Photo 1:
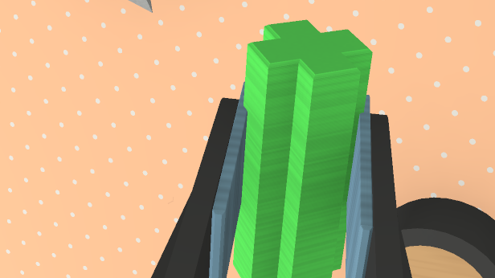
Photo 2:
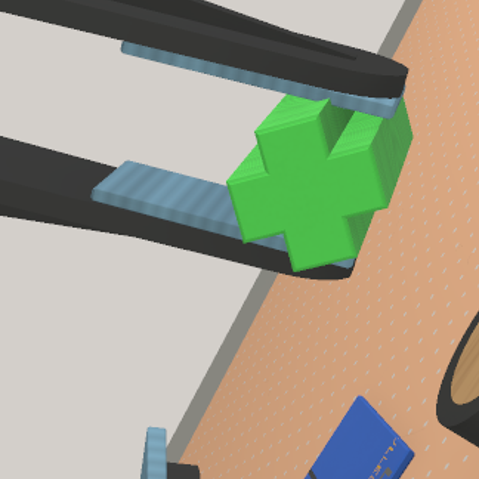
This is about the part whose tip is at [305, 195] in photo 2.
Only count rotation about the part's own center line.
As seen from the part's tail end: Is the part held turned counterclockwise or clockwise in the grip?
Clockwise
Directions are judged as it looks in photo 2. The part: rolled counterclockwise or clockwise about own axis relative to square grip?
Counterclockwise
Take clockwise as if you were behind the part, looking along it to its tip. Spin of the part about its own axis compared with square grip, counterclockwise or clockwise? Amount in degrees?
Clockwise, 29°
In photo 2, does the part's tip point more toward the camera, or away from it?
Toward
